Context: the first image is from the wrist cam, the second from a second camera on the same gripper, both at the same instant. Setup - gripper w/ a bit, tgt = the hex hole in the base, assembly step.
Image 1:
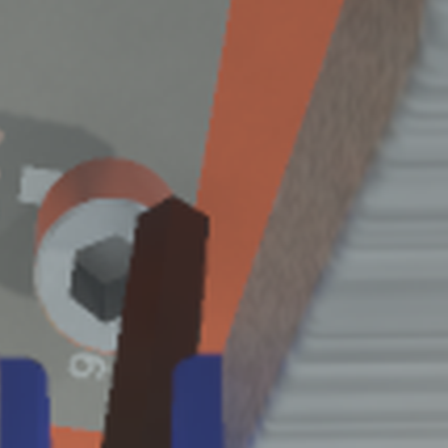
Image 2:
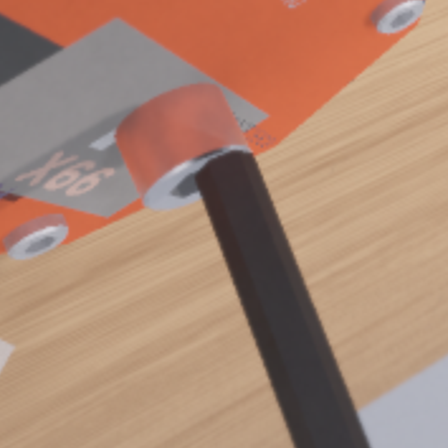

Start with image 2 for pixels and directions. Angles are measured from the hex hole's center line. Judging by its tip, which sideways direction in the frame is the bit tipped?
Right
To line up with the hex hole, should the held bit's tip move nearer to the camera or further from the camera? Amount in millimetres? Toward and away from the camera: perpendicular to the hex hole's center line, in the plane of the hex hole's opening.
Further, 6 mm
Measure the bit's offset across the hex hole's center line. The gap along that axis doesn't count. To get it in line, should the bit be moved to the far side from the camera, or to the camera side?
To the far side from the camera, 6 mm.
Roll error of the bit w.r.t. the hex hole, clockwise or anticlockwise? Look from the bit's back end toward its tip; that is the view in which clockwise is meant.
Anticlockwise
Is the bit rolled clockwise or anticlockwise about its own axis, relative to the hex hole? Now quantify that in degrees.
Anticlockwise, 9 deg
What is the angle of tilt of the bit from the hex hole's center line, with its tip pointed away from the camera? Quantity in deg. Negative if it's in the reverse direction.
-1
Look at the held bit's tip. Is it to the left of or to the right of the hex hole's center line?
Right
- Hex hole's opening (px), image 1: (110, 279)
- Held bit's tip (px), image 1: (172, 235)
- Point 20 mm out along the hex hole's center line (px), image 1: (112, 391)
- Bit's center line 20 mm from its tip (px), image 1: (159, 342)
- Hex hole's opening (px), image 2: (200, 180)
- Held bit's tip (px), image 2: (222, 161)
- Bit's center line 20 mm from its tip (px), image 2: (290, 337)
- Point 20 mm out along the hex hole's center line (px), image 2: (277, 342)
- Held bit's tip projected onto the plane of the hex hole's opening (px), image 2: (217, 151)
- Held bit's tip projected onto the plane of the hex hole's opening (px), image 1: (172, 228)
